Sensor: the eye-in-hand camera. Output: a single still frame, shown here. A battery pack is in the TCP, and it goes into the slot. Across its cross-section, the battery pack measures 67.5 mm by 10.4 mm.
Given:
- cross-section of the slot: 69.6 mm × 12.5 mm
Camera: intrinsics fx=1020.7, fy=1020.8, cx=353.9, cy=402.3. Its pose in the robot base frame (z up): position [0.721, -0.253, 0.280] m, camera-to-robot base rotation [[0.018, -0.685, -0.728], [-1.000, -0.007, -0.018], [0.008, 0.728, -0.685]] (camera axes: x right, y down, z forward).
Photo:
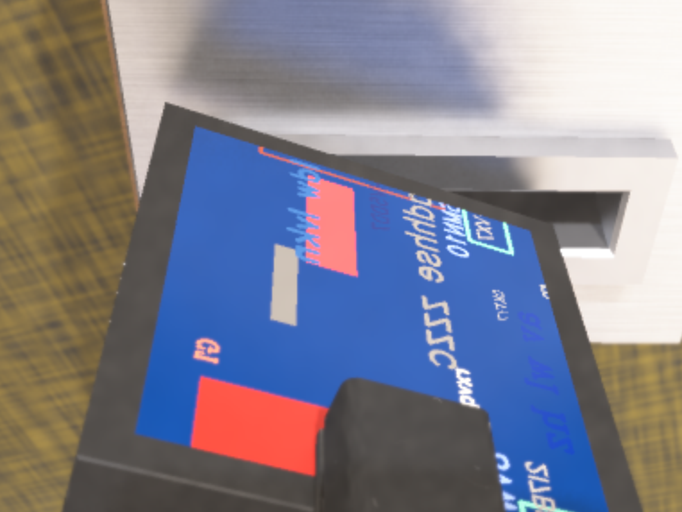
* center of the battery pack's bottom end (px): (357, 191)
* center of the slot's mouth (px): (421, 222)
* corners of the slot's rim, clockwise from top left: (221, 191), (624, 195), (609, 252), (227, 248)
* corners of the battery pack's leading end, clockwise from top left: (165, 100), (552, 223), (525, 271), (150, 158)
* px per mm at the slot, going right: 5.7
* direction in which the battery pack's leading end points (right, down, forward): [-0.02, -0.67, 0.74]
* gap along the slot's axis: 5.0 mm
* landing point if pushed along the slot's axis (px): (357, 174)

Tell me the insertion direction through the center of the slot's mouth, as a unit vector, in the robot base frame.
[0.00, 0.00, -1.00]

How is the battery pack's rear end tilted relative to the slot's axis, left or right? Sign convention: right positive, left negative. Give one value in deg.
1.3

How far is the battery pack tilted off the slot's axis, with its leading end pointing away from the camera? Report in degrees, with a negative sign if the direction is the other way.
4.7

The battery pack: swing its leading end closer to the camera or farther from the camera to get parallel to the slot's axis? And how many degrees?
4.7° closer

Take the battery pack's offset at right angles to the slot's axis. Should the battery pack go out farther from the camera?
Yes

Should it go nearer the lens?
No

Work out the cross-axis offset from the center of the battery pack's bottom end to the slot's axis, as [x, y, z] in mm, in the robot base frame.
[-9.9, -11.5, 0.0]

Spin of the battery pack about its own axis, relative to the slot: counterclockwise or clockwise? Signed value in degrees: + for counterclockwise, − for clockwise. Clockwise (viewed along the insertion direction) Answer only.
-19.1

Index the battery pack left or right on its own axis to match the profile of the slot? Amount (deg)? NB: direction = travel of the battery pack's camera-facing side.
19.1° left

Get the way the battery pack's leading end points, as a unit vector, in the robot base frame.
[-0.08, 0.02, -1.00]

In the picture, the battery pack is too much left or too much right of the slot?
Too much left
